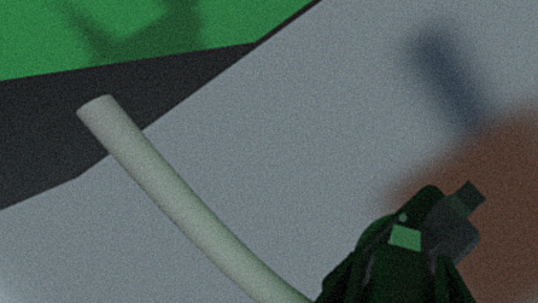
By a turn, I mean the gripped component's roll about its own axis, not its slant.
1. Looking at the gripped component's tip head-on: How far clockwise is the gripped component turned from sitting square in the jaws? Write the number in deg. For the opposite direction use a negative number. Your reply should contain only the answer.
-14

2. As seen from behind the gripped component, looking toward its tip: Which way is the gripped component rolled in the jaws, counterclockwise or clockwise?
clockwise

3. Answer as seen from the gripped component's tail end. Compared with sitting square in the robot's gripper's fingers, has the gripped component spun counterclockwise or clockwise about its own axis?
clockwise

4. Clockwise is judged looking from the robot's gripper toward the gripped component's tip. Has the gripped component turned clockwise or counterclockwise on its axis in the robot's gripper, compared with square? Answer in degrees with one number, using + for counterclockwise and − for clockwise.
-14
